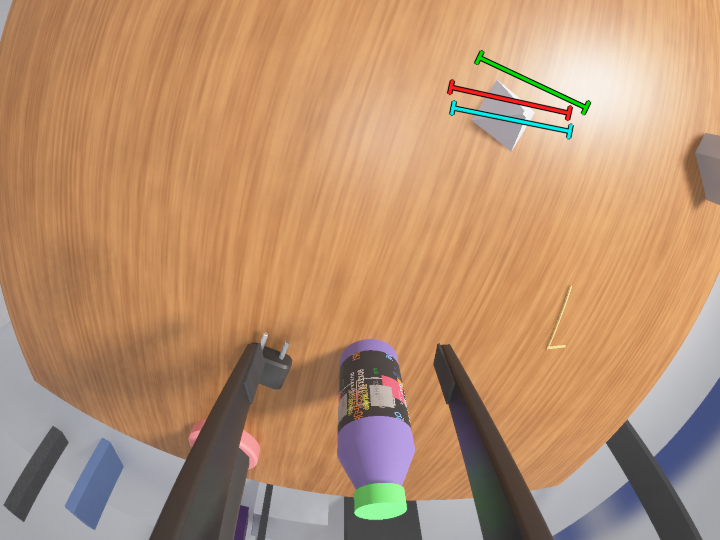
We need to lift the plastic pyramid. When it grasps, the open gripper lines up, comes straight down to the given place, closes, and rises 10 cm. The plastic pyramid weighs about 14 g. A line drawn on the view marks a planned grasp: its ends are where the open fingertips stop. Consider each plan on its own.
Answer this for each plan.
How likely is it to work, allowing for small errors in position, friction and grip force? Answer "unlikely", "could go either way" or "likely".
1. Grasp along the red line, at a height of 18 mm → unlikely
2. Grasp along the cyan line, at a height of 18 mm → unlikely
